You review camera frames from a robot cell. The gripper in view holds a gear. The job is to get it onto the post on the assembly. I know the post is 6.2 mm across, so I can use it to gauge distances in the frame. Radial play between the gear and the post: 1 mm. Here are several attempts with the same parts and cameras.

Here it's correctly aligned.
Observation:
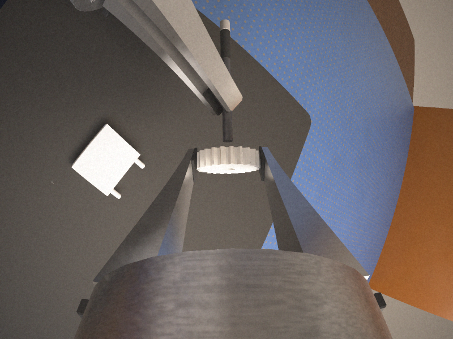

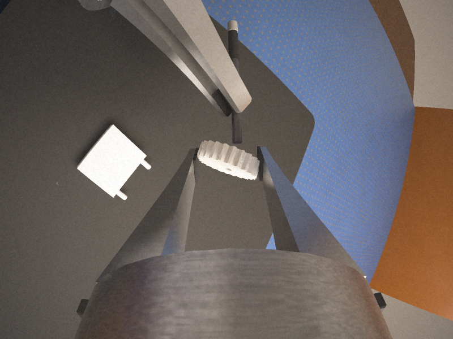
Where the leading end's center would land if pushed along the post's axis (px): (230, 142)
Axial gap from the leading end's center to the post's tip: 7 mm

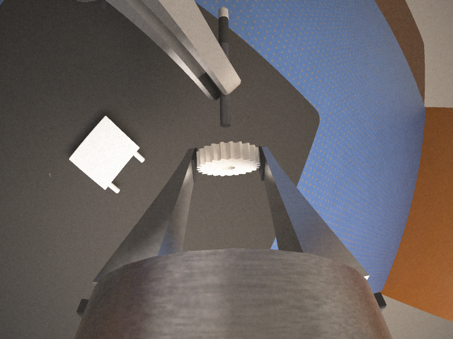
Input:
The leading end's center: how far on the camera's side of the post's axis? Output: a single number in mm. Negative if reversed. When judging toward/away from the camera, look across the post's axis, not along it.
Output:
-12
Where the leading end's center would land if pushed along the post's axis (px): (227, 132)
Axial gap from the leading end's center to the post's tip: 14 mm

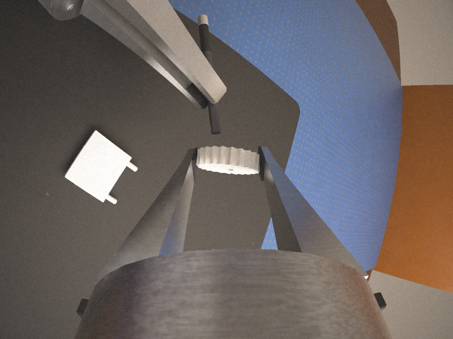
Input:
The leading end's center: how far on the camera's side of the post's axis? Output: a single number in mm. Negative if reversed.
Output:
-2
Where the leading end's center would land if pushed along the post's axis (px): (226, 132)
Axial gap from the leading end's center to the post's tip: 14 mm

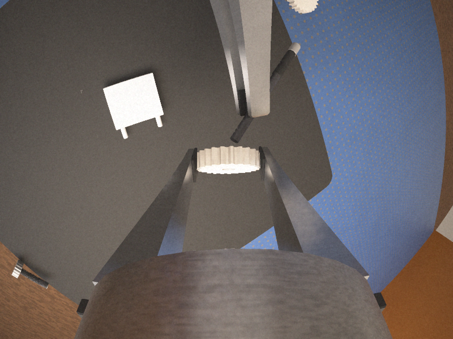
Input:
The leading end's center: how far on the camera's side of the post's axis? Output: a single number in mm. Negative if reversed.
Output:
5
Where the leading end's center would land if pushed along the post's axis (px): (237, 139)
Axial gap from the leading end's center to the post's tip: 11 mm
